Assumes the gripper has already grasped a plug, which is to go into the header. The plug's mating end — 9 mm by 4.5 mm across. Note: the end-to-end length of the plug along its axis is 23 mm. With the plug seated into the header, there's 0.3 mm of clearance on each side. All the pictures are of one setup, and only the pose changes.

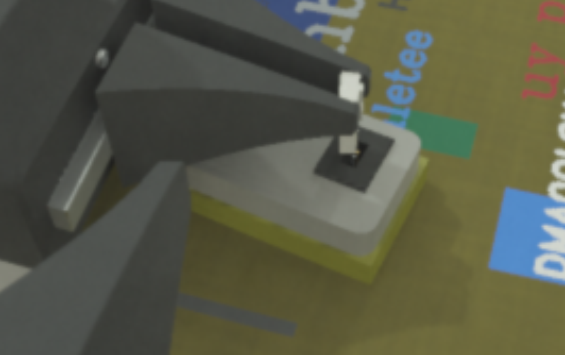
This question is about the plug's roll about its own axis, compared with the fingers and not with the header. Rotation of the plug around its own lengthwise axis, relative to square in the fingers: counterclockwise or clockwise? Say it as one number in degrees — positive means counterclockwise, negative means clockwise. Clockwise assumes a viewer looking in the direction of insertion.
11

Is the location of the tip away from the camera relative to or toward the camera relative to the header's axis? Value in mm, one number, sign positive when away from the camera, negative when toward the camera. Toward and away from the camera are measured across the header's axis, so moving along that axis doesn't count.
0.9

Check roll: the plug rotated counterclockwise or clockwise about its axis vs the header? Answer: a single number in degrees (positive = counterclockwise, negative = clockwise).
22

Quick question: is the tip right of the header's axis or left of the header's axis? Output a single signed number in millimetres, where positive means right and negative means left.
-1.7

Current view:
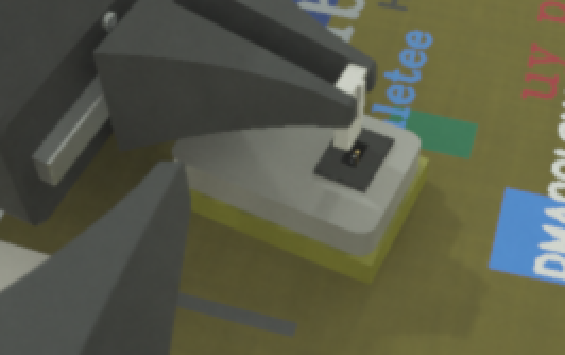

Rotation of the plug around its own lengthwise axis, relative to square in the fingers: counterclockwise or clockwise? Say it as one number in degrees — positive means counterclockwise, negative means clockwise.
0

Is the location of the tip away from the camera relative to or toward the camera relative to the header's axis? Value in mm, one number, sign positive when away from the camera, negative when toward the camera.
-1.6

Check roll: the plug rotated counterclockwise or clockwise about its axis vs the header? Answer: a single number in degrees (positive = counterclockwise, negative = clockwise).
2

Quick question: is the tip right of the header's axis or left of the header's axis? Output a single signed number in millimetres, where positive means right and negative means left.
-2.0

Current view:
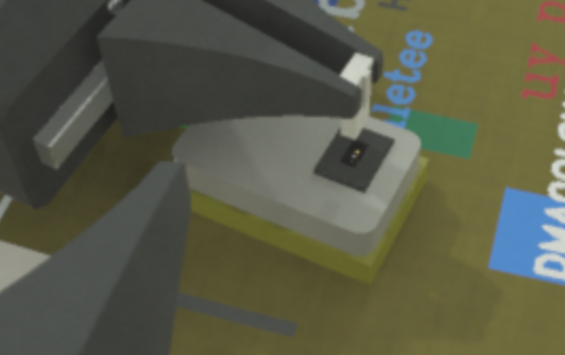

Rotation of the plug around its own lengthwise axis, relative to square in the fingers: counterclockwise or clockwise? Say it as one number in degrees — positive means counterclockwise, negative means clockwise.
0

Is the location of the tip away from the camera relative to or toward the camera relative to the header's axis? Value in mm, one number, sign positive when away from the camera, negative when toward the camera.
0.0

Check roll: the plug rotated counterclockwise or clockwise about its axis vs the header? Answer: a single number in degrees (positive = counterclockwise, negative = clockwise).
0

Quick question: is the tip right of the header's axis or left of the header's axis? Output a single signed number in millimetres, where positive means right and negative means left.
0.0

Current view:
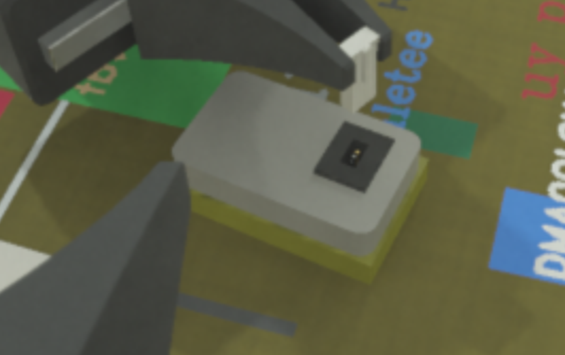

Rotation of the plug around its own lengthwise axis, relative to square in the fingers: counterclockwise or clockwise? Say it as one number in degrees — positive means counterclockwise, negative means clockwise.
0

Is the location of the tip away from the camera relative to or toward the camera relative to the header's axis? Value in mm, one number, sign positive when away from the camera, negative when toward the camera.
1.2

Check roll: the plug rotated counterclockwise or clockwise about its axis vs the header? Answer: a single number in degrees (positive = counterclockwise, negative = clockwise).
-19

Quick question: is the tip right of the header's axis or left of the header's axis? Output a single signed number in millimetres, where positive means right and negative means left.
0.7
